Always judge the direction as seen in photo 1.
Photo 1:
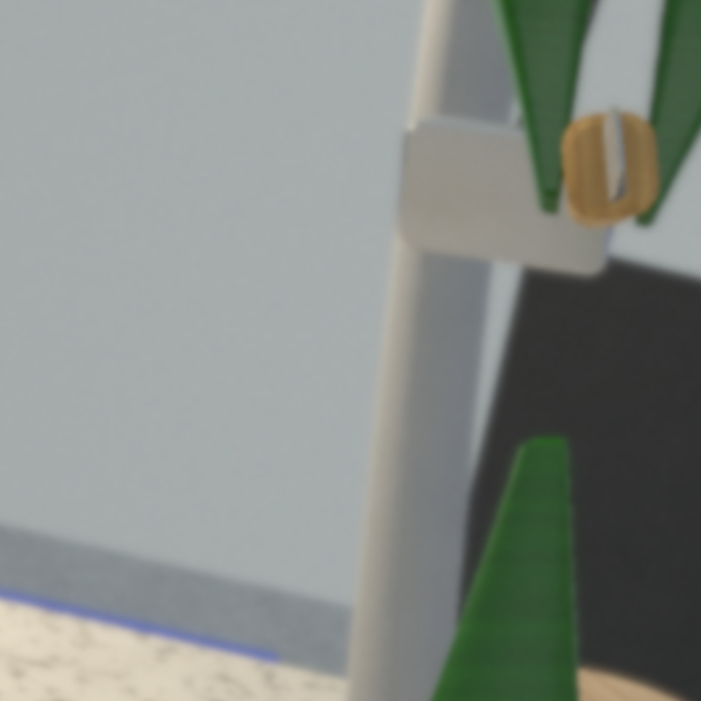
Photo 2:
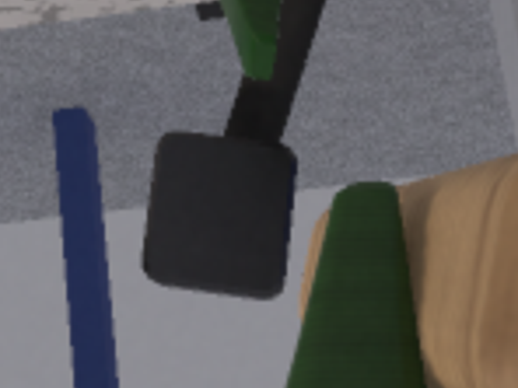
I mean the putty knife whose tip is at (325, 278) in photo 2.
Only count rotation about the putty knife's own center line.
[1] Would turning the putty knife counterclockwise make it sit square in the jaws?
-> No
